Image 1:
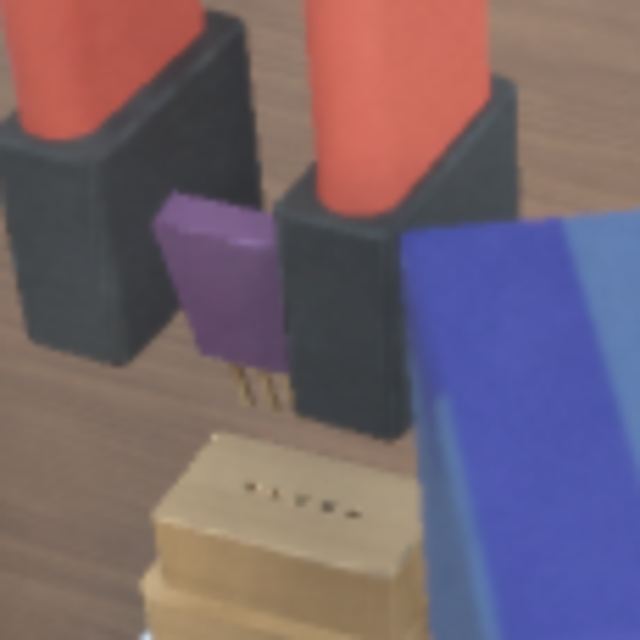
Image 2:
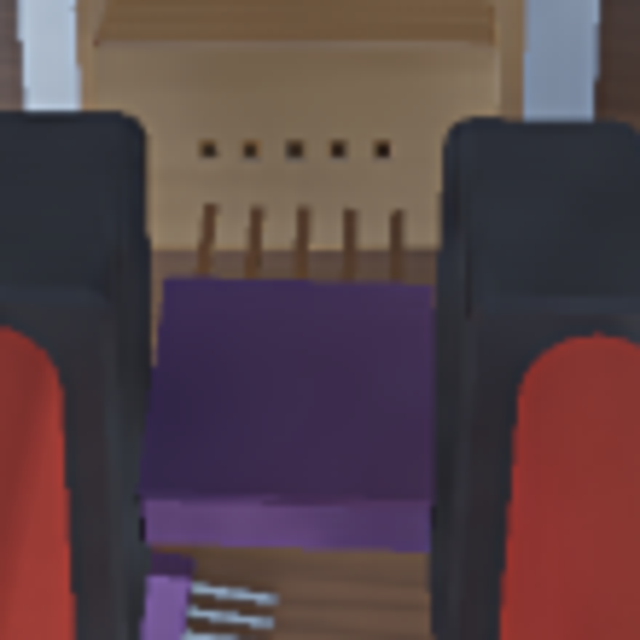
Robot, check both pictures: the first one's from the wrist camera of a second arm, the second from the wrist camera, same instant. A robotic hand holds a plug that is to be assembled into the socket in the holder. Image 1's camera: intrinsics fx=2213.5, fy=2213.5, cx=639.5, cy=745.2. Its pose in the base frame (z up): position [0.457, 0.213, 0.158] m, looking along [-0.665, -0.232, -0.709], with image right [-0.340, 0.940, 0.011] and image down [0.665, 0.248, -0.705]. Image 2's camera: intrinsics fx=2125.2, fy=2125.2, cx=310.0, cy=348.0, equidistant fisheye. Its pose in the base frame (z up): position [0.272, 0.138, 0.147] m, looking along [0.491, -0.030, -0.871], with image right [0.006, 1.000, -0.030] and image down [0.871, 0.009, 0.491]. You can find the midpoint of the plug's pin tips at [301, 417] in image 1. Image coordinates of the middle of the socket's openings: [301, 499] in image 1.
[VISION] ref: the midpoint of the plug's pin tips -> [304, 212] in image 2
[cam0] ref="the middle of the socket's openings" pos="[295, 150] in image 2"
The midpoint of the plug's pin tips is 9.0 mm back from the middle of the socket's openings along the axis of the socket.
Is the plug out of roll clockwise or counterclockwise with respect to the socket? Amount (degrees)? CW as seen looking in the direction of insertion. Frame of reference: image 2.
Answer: 1 degree clockwise
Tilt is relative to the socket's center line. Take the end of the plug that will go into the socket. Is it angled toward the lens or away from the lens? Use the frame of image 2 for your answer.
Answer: Toward the lens
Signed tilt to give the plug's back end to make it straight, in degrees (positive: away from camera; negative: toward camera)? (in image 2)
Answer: -14°
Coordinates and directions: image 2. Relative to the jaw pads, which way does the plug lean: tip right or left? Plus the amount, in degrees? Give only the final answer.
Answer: 2 degrees right
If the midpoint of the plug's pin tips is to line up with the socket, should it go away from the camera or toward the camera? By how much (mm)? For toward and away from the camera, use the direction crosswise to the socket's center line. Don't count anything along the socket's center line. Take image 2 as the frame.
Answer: 0 mm
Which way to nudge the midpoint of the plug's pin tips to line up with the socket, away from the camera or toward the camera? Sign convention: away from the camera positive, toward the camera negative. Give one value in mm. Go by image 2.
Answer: 0
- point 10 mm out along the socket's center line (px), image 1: [290, 407]
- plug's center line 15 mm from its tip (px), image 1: [262, 294]
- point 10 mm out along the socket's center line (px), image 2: [288, 226]
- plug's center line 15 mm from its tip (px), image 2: [292, 407]
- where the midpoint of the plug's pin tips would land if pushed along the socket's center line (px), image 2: [309, 145]
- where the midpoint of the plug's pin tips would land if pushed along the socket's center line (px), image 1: [311, 499]
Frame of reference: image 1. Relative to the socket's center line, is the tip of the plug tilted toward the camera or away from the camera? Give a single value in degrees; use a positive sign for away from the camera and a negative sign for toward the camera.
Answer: 12
